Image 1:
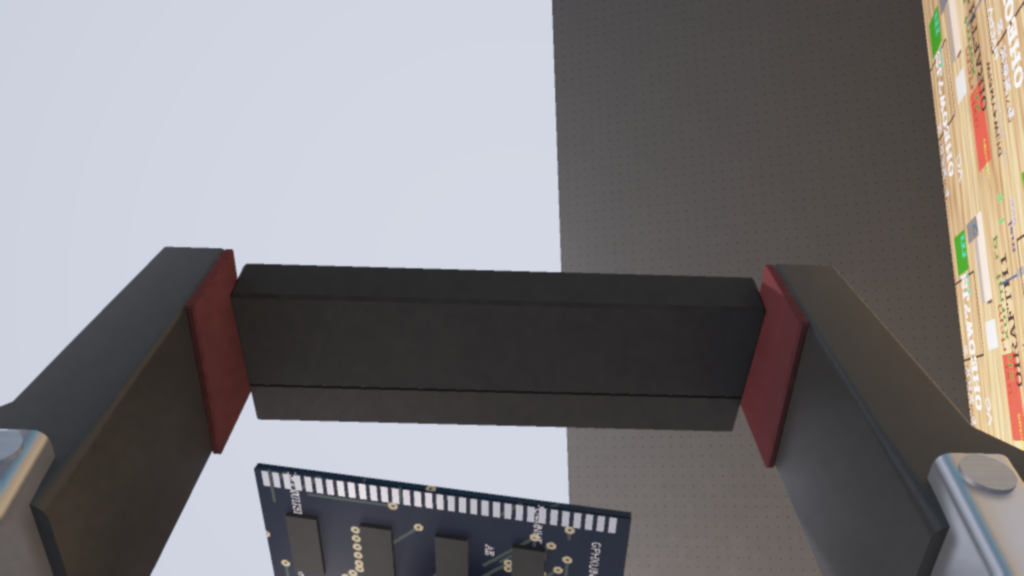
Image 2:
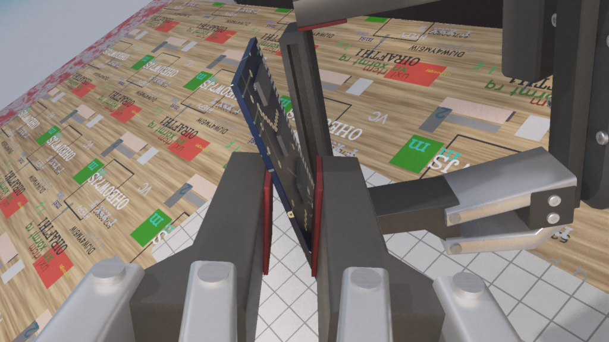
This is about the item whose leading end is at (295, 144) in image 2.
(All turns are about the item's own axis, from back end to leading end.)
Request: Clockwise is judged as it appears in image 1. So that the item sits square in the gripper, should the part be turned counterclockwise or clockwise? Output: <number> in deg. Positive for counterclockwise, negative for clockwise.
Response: 22

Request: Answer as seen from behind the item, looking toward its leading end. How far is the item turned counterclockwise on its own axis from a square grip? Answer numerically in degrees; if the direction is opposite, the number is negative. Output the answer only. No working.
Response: 22

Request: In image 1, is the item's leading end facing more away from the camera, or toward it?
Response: Toward
